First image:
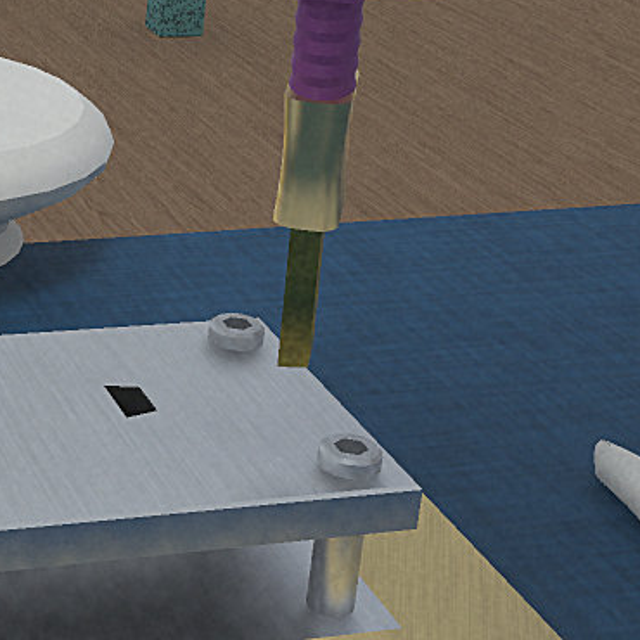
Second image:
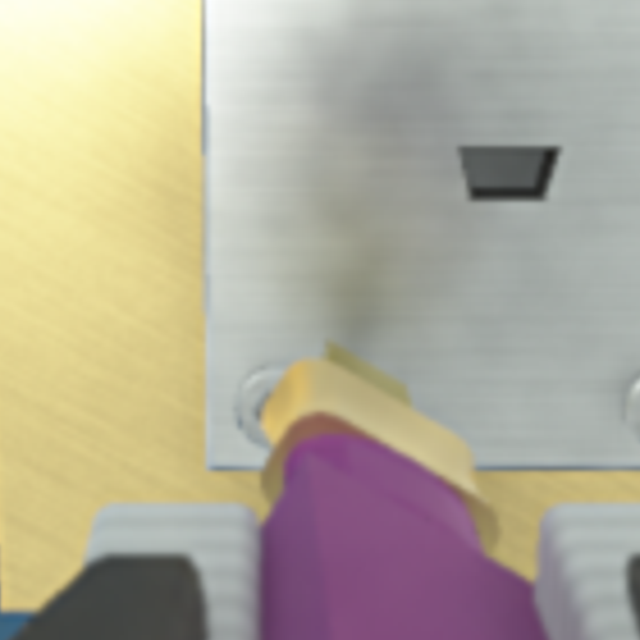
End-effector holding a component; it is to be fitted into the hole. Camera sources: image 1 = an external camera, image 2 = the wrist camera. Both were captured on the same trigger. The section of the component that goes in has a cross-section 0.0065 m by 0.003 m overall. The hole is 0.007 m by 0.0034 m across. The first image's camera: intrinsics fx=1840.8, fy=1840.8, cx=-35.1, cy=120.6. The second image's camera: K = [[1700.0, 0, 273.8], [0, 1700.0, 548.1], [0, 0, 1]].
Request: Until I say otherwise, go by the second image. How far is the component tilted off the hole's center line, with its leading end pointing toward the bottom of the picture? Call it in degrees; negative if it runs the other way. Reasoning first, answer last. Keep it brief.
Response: Leading end at [356, 379]
30 mm back along its center line: [381, 509]
If it were straight, that would be at [381, 520]
The difference has a component of 10.9 px toward the top of the picture
At about 17.48 px/mm, that's 10.9 / 17.48 = 0.6 mm
Its tail end leans asin(0.6 / 30) = 1° that way, so its leading end points toward the bottom of the picture
Answer: 1

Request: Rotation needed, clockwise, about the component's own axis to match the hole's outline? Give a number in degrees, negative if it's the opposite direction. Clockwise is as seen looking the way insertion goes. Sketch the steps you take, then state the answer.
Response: Across its leading end, its midline runs from [318, 356] to [393, 401]
Matched to the hole, that would run from [311, 379] to [400, 379]
So it's rolled about 31° clockwise
Answer: -31

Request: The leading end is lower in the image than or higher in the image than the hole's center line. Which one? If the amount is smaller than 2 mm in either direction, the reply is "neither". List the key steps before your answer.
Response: Leading end at [356, 379], hole at [508, 173]
Gap along the axis ≈ 9.8 mm
Pushed straight in, it lands at [350, 346]
Its miss has a component of 172.4 px toward the bottom of the picture
Scale that way ≈ 13.34 px/mm
Offset = 172.4 / 13.34 = 12.9 mm
Answer: lower
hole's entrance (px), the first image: [131, 400]
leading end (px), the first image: [295, 356]
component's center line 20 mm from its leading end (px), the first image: [313, 173]
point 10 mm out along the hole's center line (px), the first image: [139, 315]
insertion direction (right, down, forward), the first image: [-0.05, 0.95, 0.32]
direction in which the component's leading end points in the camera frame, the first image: [-0.03, 0.95, 0.33]
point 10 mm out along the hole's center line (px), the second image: [527, 194]
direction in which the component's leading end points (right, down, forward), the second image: [0.00, -0.33, 0.94]
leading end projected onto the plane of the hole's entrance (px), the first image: [285, 441]

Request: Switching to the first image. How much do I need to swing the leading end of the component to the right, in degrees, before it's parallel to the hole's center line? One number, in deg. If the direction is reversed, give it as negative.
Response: -1
